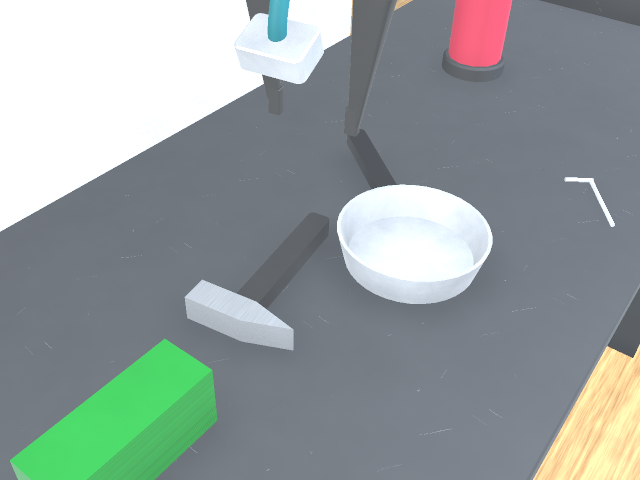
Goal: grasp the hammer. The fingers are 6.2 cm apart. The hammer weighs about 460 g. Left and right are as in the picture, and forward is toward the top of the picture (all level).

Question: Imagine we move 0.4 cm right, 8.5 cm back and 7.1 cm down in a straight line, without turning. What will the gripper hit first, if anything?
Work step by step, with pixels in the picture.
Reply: Path of the gripper's tip: [313, 122] to [315, 248]
Height above the table: 15.0 cm to 7.9 cm
Nothing is in the way.
Answer: Nothing
